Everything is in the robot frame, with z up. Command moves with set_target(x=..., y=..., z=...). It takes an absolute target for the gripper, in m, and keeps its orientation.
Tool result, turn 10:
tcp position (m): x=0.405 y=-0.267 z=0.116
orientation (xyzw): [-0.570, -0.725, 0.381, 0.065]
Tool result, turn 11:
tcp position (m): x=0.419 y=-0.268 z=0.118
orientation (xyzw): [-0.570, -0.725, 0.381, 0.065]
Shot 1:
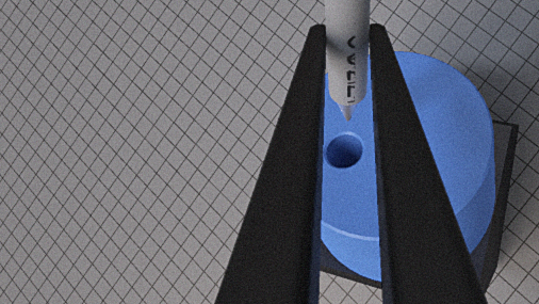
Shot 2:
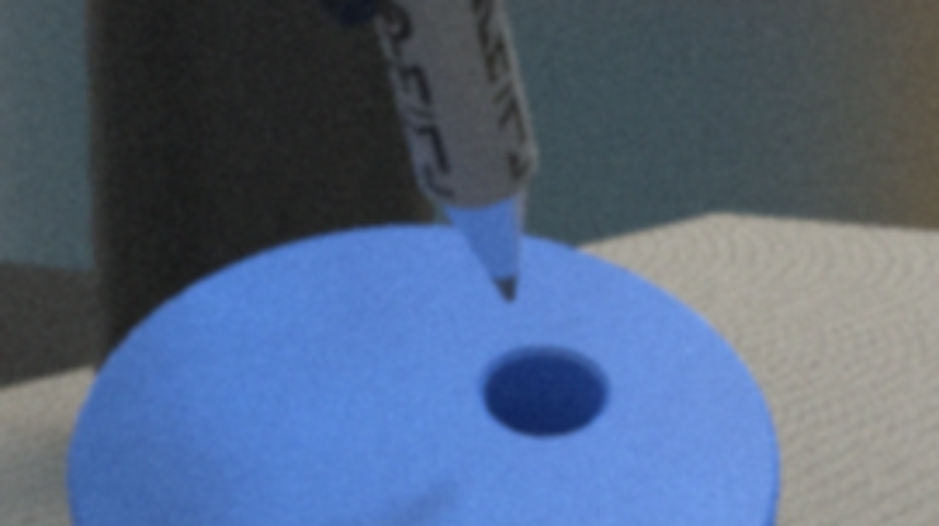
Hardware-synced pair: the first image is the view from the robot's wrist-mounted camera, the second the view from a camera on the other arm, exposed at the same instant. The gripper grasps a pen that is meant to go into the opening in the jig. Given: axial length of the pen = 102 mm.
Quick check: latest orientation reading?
[-0.570, -0.725, 0.381, 0.065]
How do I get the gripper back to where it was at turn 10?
set_target(x=0.405, y=-0.267, z=0.116)
